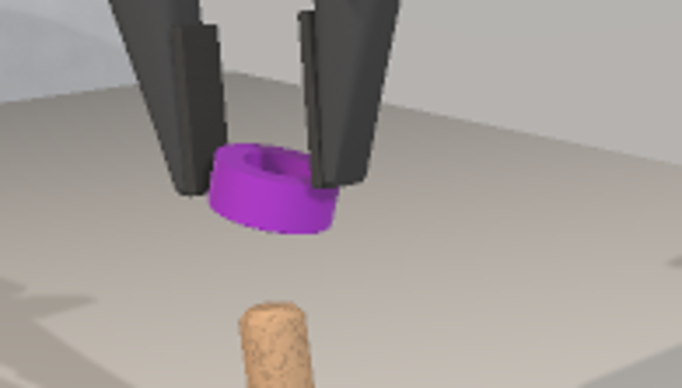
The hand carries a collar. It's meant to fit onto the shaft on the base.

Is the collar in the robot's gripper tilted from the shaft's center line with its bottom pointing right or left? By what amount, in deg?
17° left
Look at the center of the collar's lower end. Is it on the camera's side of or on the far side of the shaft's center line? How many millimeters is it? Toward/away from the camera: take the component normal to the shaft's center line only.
Hard to tell from this view: probably between 9 mm to the camera's side and 6 mm to the far side. A closer look or another angle would help.
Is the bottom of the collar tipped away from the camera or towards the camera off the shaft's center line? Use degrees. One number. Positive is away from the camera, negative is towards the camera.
11
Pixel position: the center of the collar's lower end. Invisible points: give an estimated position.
x=269, y=212
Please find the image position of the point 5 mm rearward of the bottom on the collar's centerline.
x=275, y=185
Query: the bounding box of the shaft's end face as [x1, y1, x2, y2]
[247, 301, 292, 311]
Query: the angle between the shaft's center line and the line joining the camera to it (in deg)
80
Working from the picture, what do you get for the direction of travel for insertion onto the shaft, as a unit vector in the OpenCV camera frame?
[0.13, 0.97, 0.22]
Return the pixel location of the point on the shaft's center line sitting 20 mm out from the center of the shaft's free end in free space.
x=255, y=191
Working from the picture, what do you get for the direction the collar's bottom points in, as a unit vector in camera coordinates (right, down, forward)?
[-0.18, 0.90, 0.39]
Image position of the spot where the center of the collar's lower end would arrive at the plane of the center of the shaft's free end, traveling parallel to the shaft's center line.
x=281, y=302
